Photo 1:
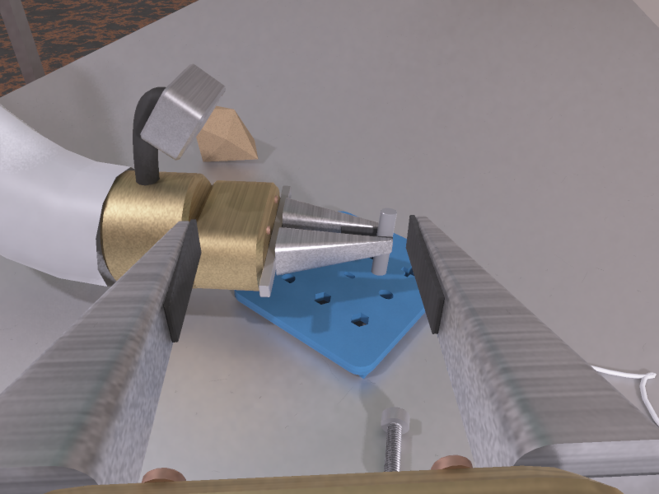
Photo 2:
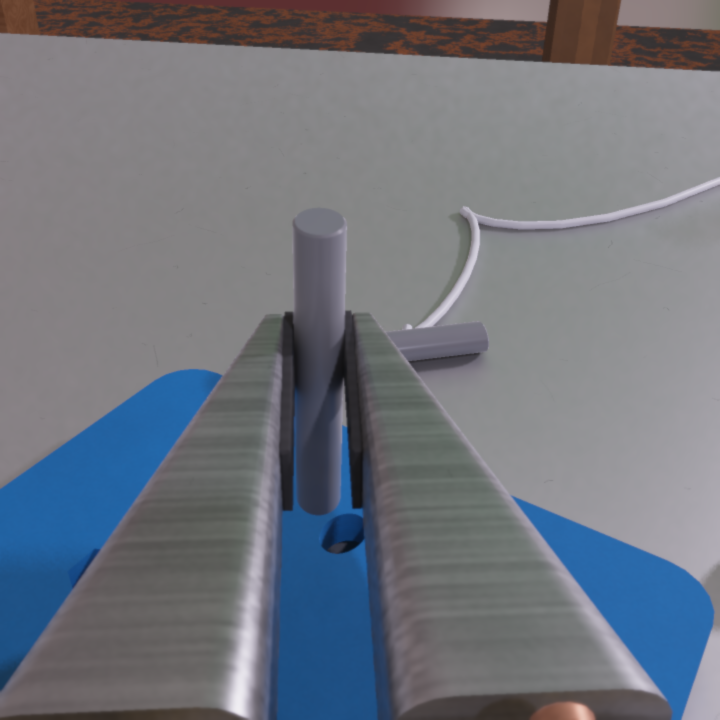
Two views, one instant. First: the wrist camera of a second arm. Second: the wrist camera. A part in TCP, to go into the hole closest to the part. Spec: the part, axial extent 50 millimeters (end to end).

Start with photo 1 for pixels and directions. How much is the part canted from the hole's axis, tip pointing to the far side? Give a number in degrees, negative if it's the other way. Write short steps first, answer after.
If it were straight, the part would be seen about 49° from end-on
It's seen about 49° from end-on
Its top leans 49 - 49 = 0°
So: 0
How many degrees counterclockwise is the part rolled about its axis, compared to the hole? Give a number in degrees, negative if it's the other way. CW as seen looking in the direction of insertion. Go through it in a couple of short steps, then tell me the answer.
Across its tip, its midline runs from (371, 271) to (386, 272)
Matched to the hole, that would run from (372, 268) to (384, 275)
So it's rolled about 35° counterclockwise
So: 35
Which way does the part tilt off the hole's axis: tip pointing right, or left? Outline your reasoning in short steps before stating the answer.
Tip at (378, 272)
50 mm back along its center line: (388, 211)
If it were straight, that would be at (385, 210)
The difference has a component of 3.8 px right
At about 1.65 px/mm, that's 3.8 / 1.65 = 2.3 mm
Its top leans asin(2.3 / 50) = 3° that way, so its tip points left
So: left
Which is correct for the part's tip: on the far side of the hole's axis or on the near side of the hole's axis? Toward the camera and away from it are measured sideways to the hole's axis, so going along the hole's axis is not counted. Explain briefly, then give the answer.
Photo 1: tip at (378, 272), hole at (386, 294)
Photo 2: tip at (318, 496), hole at (343, 533)
Let g be the gap along the axis, d the offset away from photo 1's camera, and s the offset to the right in photo 1
s ≈ -6.7 mm
In photo 1 it looks 14.1 mm out along the axis: 0.73 g + 0.68 d + 0.01 s = 14.1
In photo 2 it looks -4.3 mm across the axis (right is positive): -1.0 d + 0.07 s = -4.3
Solving: g = 15.8 mm, d = 3.8 mm
So: far side
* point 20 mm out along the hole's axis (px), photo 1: (388, 272)
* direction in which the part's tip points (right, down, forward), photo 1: [-0.06, 0.77, 0.63]
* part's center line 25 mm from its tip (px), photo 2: (318, 373)
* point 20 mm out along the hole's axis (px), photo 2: (343, 452)
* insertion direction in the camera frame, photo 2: [-0.01, 0.82, 0.57]
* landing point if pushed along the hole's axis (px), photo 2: (319, 559)
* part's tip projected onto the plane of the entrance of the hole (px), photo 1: (376, 289)
